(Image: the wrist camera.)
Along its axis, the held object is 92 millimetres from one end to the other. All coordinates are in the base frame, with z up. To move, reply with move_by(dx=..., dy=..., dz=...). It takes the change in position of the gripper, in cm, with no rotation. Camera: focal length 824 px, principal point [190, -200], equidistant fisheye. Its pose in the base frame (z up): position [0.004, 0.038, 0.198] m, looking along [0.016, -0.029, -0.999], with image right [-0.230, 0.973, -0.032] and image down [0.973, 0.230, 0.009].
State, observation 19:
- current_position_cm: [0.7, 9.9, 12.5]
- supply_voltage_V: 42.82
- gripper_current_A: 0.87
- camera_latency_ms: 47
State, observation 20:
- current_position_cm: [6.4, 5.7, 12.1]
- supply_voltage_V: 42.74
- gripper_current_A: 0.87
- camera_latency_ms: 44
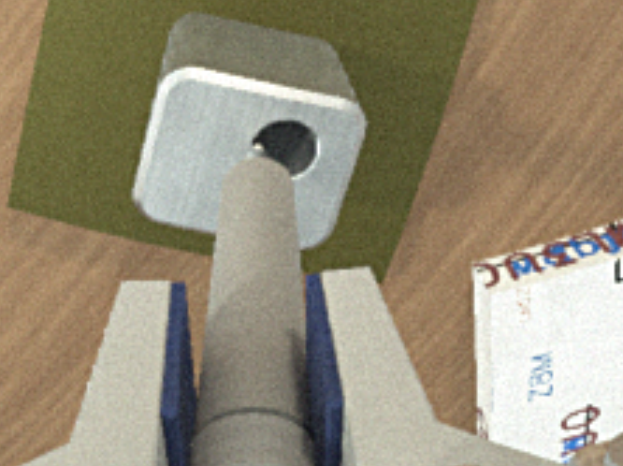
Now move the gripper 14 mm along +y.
move_by(dx=0.0, dy=1.4, dz=0.0)
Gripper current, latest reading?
0.87 A
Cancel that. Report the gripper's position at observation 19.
[0.7, 9.9, 12.5]
